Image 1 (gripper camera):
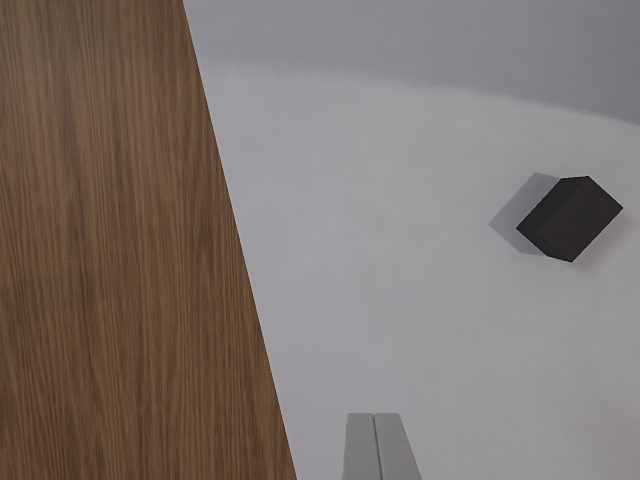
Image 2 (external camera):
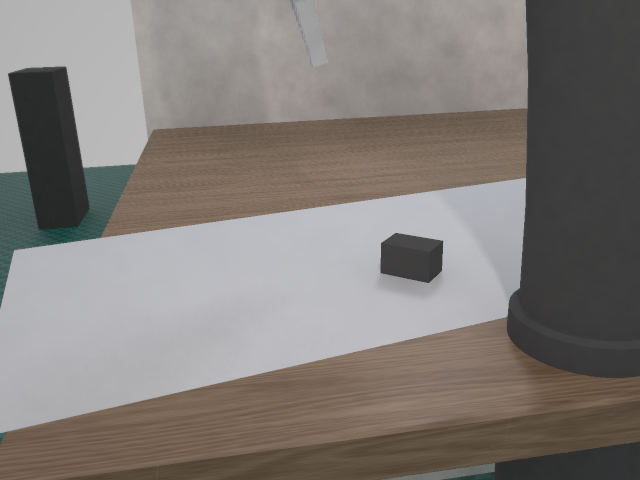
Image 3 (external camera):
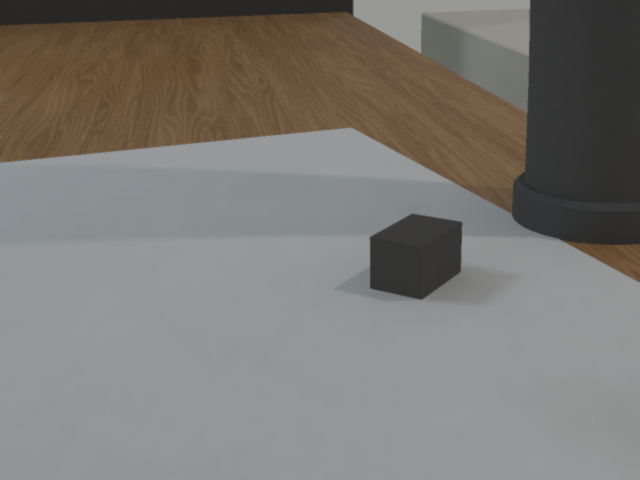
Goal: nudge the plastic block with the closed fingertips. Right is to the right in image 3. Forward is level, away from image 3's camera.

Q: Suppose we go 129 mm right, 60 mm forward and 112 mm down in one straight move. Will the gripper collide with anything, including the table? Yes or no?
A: No
